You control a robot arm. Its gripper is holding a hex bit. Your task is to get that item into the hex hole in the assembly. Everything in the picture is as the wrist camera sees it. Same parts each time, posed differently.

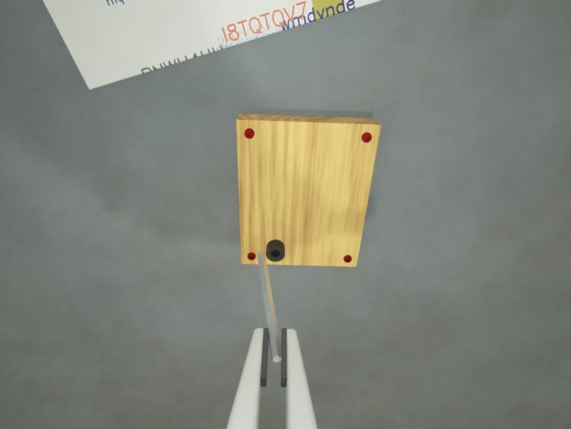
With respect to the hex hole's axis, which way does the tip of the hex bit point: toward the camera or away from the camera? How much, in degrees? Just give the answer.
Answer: 5° toward
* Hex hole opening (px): [275, 254]
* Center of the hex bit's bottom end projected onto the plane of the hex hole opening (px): [261, 250]

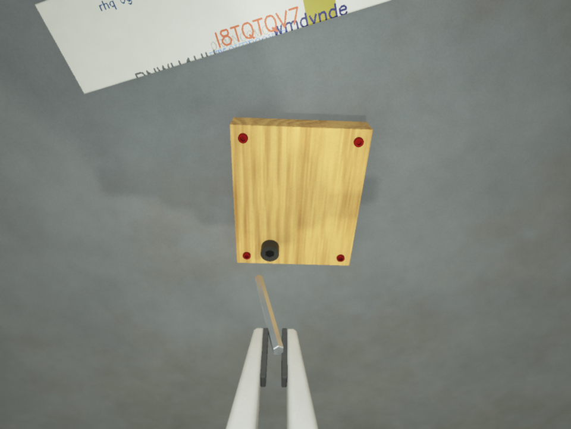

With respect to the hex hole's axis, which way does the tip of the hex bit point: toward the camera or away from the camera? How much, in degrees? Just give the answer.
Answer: 16° away
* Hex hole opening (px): [269, 254]
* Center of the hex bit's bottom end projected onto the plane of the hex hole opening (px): [259, 268]

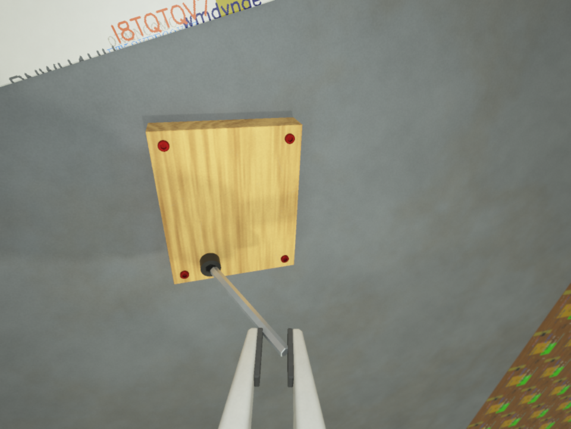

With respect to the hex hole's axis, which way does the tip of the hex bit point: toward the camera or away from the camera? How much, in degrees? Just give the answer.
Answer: 0°
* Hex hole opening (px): [210, 268]
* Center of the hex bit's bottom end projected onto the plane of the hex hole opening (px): [213, 269]

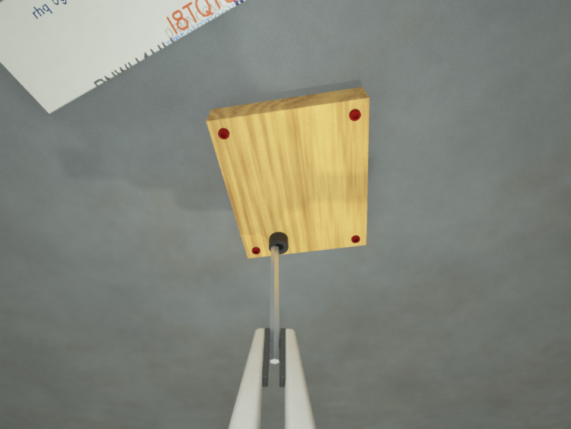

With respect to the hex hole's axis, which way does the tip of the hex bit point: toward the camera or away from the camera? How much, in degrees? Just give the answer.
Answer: 1° toward
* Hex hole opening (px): [278, 247]
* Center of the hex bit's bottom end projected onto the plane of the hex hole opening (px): [275, 248]
